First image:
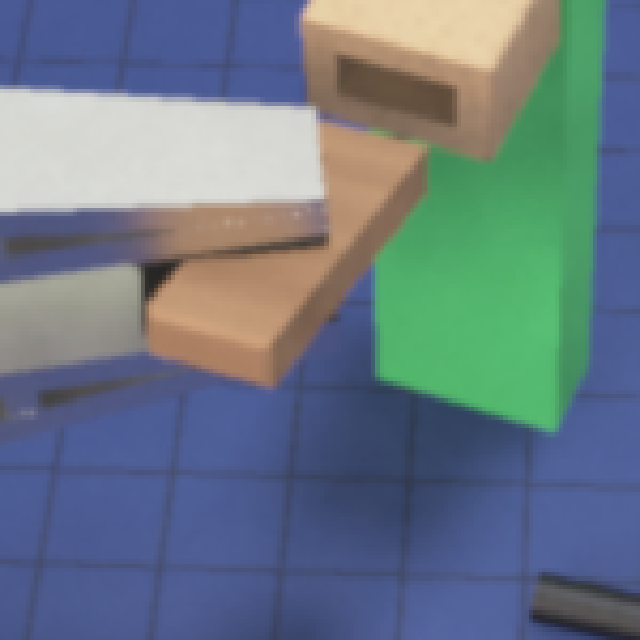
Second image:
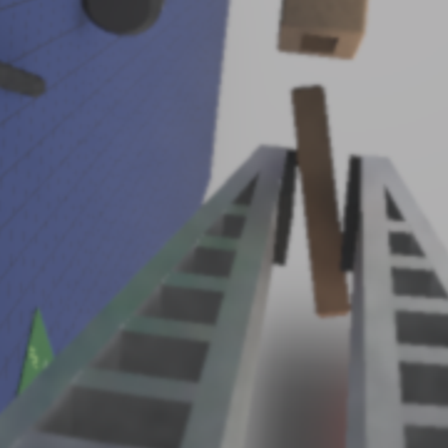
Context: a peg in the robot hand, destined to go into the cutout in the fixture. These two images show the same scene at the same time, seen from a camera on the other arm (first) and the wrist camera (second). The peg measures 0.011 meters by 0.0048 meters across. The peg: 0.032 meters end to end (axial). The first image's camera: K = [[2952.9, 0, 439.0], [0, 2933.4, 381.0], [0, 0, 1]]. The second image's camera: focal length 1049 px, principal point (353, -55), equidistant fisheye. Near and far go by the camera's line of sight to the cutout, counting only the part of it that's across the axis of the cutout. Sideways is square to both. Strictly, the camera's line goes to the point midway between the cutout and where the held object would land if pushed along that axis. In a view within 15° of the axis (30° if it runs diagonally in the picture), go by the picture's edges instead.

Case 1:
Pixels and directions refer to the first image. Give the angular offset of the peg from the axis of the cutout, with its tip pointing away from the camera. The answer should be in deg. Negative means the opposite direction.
11
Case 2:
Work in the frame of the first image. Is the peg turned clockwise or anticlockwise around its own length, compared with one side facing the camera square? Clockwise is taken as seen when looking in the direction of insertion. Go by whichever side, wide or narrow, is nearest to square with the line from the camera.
anticlockwise
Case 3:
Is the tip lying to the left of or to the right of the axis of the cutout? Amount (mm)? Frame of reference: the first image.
0.9 mm right
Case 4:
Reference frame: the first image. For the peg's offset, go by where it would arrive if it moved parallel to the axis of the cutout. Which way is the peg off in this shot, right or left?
It's off to the right.
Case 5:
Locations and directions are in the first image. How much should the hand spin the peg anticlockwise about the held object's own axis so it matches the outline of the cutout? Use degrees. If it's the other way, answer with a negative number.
-3
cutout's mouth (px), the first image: (396, 90)
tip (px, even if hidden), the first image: (371, 151)
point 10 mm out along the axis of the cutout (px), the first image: (350, 165)
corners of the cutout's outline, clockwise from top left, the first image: (335, 52), (456, 86), (456, 128), (337, 94)
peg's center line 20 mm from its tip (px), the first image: (272, 271)
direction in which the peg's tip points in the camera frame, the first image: [0.39, -0.55, 0.74]
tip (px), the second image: (307, 91)
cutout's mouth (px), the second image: (318, 44)
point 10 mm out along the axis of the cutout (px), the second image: (311, 112)
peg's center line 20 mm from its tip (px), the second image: (323, 231)
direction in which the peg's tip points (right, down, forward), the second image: [-0.12, -0.94, 0.31]
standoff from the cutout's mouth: 7.0 mm
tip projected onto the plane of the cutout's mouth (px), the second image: (312, 44)
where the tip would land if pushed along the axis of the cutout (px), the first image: (403, 99)
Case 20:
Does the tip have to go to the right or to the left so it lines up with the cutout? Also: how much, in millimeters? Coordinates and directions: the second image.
0.9 mm right
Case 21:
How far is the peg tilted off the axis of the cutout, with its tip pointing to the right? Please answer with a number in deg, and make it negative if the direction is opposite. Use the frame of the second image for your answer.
-12
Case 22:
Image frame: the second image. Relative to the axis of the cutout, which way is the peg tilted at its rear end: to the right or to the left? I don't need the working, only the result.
right
